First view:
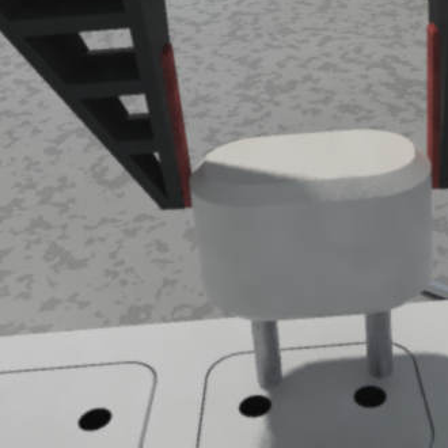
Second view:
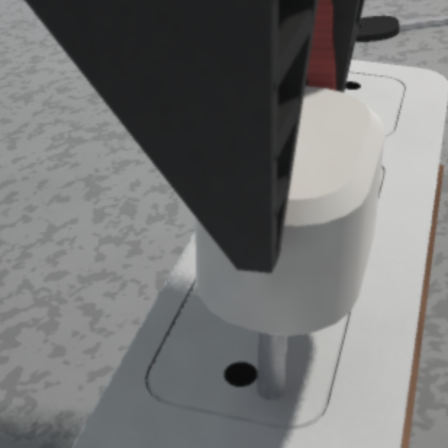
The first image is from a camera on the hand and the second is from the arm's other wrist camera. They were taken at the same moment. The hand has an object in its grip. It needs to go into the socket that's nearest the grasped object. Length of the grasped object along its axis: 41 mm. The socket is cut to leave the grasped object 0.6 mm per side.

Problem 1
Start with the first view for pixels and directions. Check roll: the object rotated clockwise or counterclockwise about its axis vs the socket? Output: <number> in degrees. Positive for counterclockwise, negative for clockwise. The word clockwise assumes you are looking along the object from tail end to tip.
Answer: -0.6

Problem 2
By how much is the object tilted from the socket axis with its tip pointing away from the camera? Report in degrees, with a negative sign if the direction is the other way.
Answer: -0.6

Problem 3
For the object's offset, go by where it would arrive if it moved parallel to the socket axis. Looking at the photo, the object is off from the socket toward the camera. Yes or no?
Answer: No

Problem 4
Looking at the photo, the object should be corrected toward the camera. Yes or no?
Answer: Yes

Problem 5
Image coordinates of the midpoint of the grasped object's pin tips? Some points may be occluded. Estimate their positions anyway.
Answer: (325, 376)

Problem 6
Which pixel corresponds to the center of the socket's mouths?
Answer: (312, 401)

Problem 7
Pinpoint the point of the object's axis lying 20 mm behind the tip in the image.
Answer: (317, 274)

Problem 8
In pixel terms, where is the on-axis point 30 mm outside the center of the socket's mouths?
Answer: (298, 240)

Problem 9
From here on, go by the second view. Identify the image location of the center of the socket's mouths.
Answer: (256, 333)

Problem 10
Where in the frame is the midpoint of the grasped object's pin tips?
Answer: (285, 349)

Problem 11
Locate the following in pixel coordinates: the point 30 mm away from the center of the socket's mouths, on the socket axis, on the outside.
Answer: (258, 185)

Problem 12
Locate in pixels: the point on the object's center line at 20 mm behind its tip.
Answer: (290, 253)

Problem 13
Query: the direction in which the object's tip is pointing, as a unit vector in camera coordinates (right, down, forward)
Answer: [-0.04, 0.89, 0.46]

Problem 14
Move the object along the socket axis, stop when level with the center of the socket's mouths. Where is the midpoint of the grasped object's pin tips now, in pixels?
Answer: (285, 350)

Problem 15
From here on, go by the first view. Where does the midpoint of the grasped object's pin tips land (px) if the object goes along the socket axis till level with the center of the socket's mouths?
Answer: (325, 377)

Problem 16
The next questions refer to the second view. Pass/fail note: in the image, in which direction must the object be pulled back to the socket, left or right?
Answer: Left

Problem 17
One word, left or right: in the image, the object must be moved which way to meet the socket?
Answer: left
